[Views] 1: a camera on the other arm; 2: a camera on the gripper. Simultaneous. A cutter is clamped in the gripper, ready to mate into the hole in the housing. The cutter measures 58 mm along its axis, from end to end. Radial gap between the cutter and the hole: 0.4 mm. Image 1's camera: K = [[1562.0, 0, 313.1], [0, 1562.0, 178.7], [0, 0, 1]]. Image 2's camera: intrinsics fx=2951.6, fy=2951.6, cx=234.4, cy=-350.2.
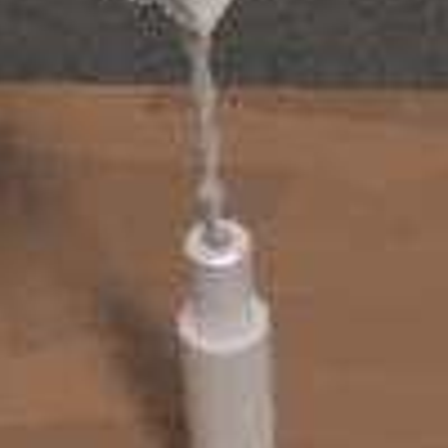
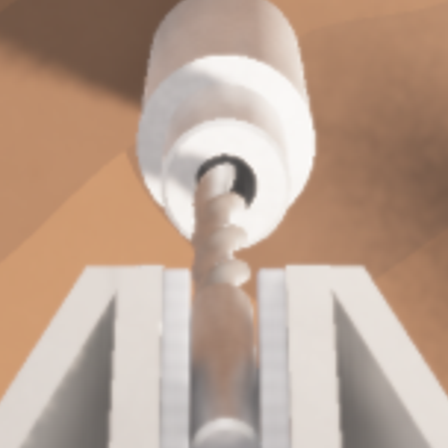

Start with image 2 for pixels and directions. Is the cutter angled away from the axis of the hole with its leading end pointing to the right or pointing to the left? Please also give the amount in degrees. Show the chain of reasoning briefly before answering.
Leading end at (218, 186)
50 mm back along its center line: (225, 404)
If it were straight, that would be at (216, 379)
The difference has a component of 8.1 px to the right
At about 19.89 px/mm, that's 8.1 / 19.89 = 0.4 mm
Its rear end leans asin(0.4 / 50) = 0° that way
Final answer: 0°
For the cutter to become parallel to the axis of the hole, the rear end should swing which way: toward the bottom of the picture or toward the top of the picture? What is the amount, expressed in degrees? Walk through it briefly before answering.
Leading end at (218, 186)
50 mm back along its center line: (225, 404)
If it were straight, that would be at (216, 379)
The difference has a component of 24.9 px toward the bottom of the picture
At about 19.83 px/mm, that's 24.9 / 19.83 = 1.3 mm
Its rear end leans asin(1.3 / 50) = 1° that way, so its leading end points toward the top of the picture
Final answer: 1° up
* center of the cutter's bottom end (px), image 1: (214, 237)
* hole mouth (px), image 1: (217, 239)
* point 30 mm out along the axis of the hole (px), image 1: (203, 62)
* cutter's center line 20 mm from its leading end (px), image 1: (203, 125)
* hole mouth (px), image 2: (225, 185)
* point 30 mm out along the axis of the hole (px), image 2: (226, 287)
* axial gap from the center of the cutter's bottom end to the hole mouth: 0.2 mm
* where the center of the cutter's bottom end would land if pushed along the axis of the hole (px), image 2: (218, 185)
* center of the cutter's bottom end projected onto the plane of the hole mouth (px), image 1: (214, 238)
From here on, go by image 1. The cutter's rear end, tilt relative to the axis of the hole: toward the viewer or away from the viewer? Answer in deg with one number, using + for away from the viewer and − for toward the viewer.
-1
